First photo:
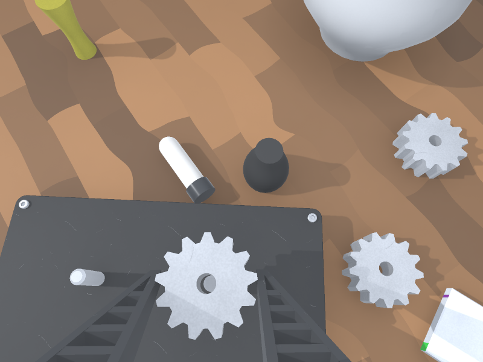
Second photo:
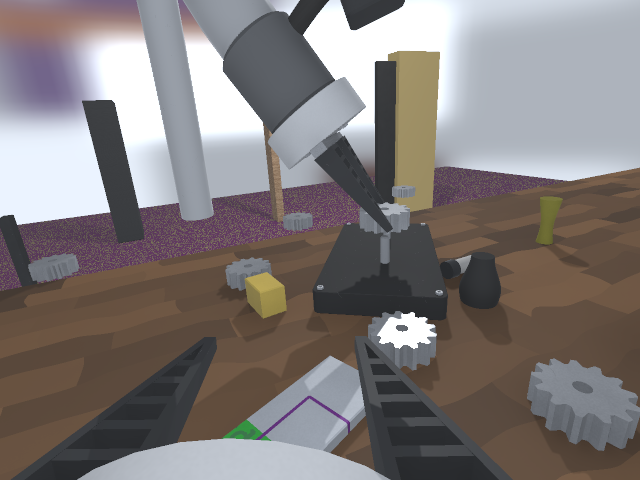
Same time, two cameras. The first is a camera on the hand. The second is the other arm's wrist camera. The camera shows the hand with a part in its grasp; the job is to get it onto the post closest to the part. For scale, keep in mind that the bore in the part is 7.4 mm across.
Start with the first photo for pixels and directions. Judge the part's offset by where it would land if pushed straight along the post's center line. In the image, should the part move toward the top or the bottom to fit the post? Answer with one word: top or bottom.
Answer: top
